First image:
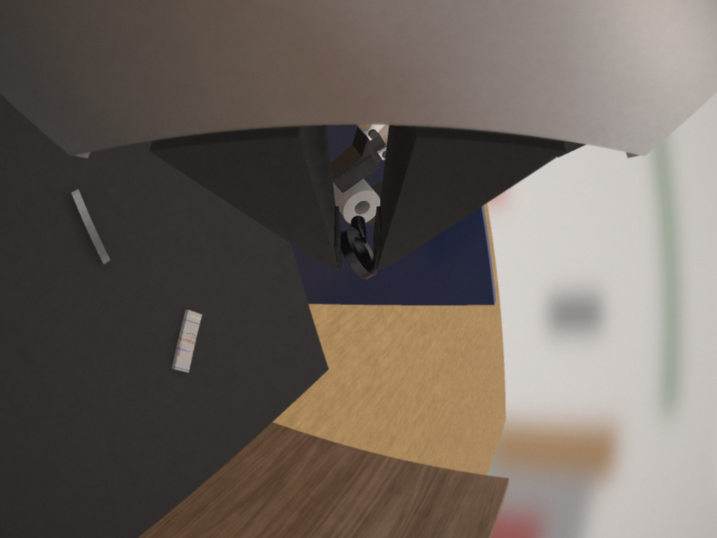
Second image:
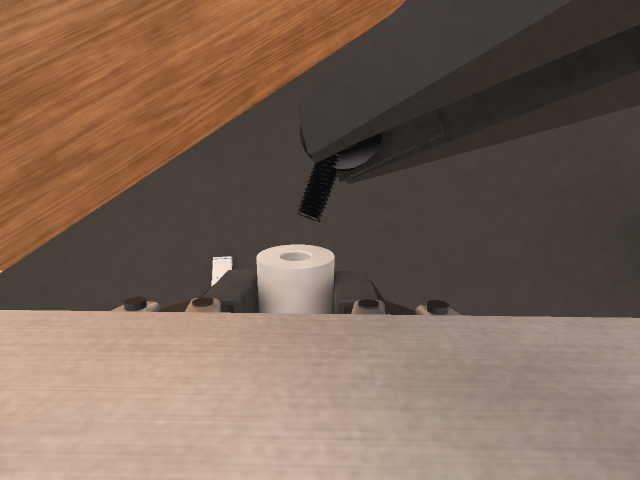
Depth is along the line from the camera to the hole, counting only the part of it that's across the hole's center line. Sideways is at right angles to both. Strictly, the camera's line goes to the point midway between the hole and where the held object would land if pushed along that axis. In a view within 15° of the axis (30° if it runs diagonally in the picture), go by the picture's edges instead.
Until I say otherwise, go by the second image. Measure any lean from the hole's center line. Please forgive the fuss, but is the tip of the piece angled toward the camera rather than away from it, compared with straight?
Yes

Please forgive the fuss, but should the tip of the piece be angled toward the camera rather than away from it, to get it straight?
No

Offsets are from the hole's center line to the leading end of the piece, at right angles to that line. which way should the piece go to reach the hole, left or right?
left

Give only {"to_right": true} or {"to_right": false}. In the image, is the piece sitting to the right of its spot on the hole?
{"to_right": true}

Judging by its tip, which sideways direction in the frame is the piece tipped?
Left

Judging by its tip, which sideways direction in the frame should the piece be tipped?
Right

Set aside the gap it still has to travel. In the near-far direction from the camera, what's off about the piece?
It's too far from the camera.

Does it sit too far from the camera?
Yes.

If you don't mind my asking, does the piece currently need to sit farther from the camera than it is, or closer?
closer
